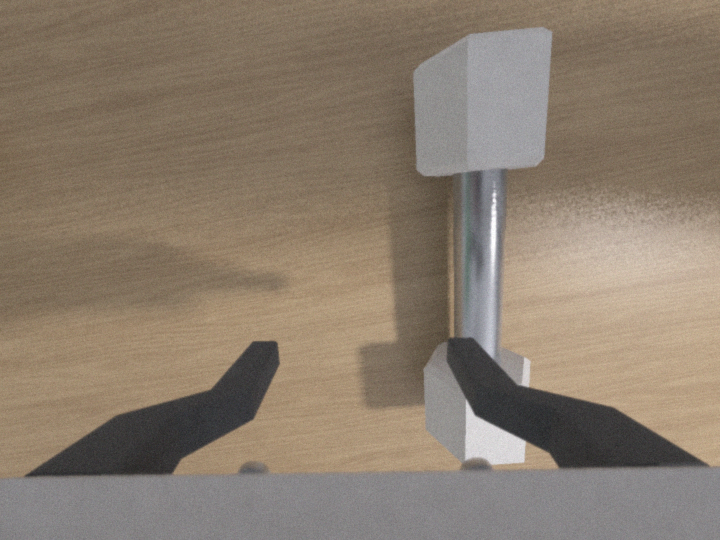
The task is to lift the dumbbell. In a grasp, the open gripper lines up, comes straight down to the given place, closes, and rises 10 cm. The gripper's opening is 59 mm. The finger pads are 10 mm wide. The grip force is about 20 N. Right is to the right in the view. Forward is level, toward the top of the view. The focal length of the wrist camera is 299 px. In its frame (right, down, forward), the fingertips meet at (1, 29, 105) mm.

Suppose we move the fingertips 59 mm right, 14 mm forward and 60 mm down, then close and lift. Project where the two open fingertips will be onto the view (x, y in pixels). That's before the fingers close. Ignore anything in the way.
(417, 272) and (527, 270)

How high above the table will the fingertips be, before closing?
19 mm

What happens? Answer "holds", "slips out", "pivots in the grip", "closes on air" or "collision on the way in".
holds
